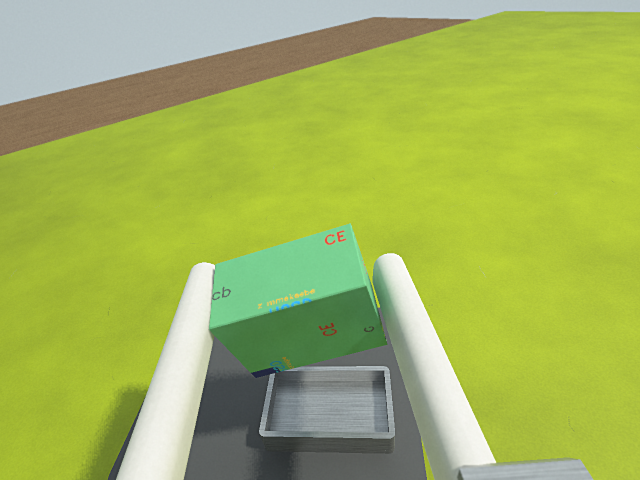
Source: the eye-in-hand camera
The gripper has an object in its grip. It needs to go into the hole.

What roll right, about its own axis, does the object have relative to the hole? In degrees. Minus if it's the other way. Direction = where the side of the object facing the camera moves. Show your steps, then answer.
Across its lower end, its midline runs from (256, 346) to (379, 313)
Matched to the hole, that would run from (256, 338) to (380, 321)
So it's rolled about 8° right
Answer: 8
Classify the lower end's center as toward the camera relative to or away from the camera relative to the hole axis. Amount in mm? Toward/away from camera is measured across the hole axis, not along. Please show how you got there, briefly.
Lower end at (316, 330), hole at (327, 399)
Gap along the axis ≈ 38.0 mm
Pushed straight in, it lands at (327, 402)
Its miss has a component of 3.7 px toward the camera
Scale that way ≈ 2.54 px/mm
Offset = 3.7 / 2.54 = 1.5 mm
Answer: toward, 1.5 mm
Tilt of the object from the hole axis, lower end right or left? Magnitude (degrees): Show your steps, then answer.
Lower end at (316, 330)
20 mm back along its center line: (293, 291)
If it were straight, that would be at (308, 279)
The difference has a component of 16.4 px left
At about 3.77 px/mm, that's 16.4 / 3.77 = 4.4 mm
Its back end leans asin(4.4 / 20) = 13° that way, so its lower end points right
Answer: right, 13°
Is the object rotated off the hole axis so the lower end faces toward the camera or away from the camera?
away
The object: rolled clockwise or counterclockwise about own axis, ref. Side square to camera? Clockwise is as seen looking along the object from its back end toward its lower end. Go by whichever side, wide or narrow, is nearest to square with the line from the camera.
clockwise
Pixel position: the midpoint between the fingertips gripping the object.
(298, 276)
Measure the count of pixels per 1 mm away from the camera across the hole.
2.5
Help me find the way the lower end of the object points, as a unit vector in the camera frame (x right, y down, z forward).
[0.30, 0.65, 0.70]
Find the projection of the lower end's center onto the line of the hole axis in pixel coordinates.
(316, 326)
